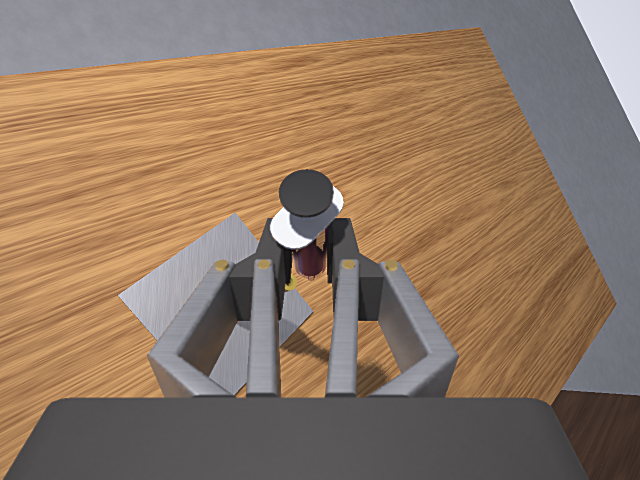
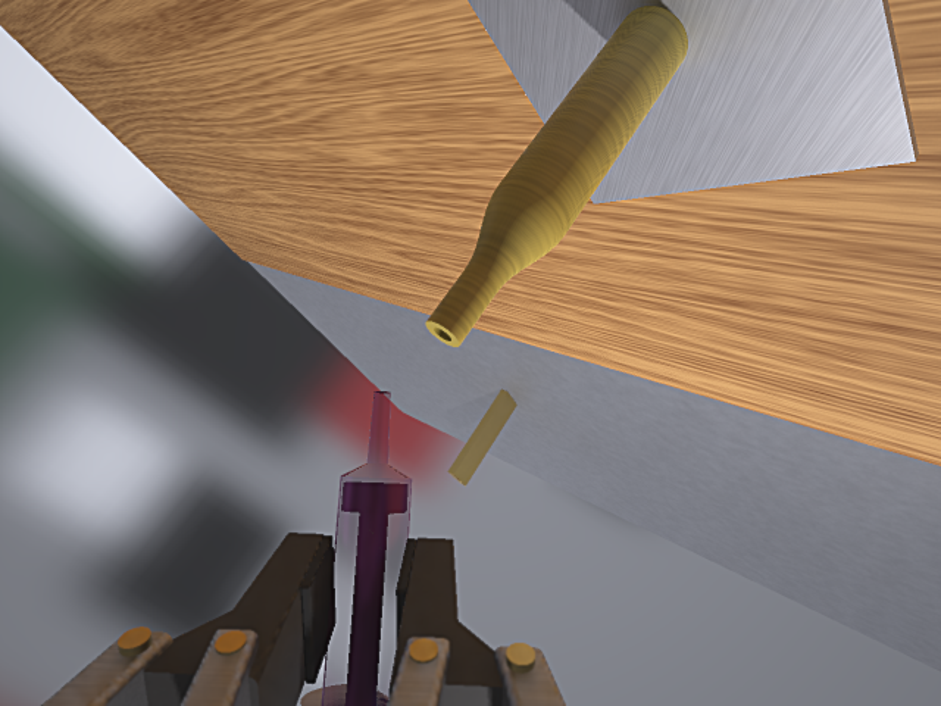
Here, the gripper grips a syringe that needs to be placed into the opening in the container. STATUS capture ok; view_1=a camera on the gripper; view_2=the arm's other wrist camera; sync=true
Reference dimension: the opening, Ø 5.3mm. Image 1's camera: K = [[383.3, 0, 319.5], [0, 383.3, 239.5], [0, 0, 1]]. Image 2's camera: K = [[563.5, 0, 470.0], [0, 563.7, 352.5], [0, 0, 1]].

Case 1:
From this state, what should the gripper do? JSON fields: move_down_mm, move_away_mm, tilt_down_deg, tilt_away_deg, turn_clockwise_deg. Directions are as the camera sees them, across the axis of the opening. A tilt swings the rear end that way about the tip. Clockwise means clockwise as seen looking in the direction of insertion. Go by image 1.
{"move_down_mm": -1.9, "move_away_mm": -3.0, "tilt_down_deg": 20, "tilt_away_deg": 25, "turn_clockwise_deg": 0}
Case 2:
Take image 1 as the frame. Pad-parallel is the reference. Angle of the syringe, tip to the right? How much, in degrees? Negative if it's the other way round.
0
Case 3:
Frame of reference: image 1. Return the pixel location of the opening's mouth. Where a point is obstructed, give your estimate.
(289, 281)
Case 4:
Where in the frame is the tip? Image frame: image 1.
(311, 277)
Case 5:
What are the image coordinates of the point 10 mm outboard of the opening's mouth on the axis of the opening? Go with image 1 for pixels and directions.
(297, 279)
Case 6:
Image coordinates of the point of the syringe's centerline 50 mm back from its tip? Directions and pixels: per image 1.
(308, 235)
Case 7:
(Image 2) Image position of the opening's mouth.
(442, 334)
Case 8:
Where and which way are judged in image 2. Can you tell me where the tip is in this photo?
(382, 392)
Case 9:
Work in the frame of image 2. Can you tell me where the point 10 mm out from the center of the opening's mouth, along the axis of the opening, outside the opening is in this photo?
(419, 367)
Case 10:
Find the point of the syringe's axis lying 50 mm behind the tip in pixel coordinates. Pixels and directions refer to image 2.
(366, 624)
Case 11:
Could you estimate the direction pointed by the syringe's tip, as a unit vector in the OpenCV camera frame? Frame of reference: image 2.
[0.04, -0.98, 0.20]
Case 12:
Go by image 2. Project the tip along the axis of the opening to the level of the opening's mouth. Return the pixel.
(430, 326)
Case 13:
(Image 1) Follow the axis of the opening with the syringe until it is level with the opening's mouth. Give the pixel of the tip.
(294, 283)
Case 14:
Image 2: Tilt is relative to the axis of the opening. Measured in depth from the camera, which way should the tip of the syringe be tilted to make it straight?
Away from the camera
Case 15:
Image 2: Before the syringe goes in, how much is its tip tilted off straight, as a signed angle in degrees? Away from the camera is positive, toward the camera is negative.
-2°
